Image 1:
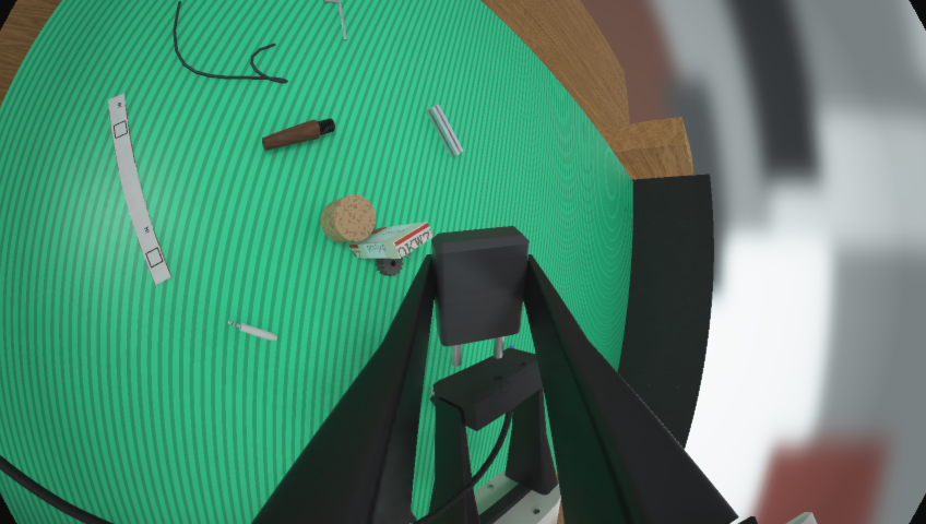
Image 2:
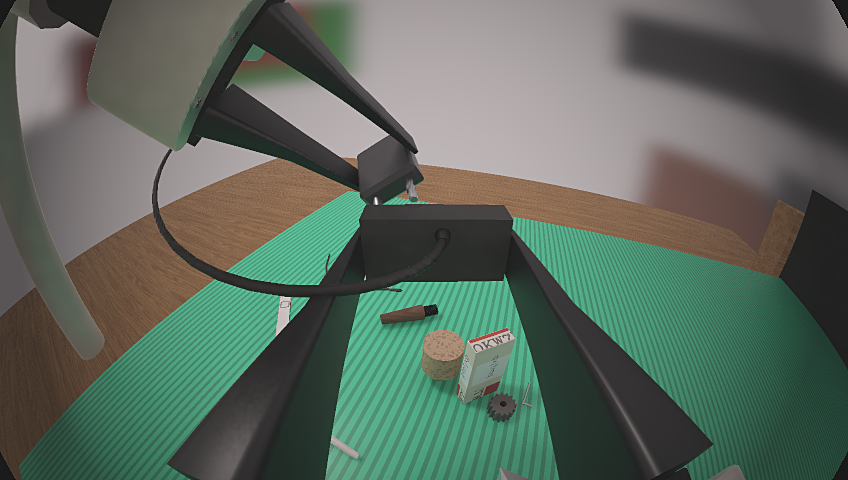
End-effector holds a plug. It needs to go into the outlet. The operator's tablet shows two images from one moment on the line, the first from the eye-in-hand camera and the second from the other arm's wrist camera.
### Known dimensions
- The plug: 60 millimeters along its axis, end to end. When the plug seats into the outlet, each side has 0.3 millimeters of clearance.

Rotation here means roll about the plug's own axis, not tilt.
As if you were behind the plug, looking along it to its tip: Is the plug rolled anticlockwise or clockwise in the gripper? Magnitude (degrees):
anticlockwise, 15°

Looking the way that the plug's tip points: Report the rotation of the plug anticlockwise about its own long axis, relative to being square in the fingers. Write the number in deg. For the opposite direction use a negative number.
+15
